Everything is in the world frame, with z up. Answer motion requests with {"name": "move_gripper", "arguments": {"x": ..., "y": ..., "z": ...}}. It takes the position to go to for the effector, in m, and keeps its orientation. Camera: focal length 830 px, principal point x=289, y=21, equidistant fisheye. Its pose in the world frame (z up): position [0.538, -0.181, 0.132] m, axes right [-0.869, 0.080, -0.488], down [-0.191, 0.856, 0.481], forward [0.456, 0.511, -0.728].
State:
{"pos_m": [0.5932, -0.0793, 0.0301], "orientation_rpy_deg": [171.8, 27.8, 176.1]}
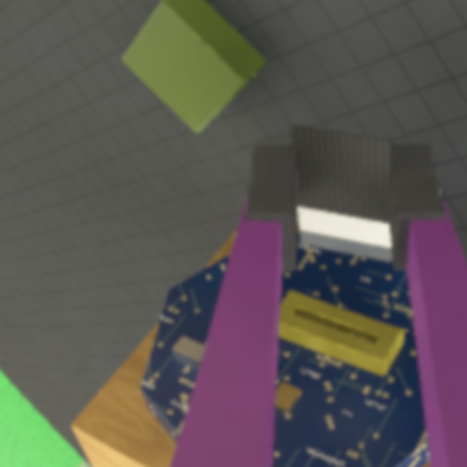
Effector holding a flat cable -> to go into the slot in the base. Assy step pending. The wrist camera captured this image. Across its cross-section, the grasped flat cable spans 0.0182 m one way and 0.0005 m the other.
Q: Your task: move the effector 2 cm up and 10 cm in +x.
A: {"name": "move_gripper", "arguments": {"x": 0.6932, "y": -0.0793, "z": 0.0501}}
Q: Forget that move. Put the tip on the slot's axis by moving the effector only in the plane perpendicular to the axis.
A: {"name": "move_gripper", "arguments": {"x": 0.5961, "y": -0.0793, "z": 0.0314}}
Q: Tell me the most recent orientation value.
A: [171.8, 27.8, 176.1]
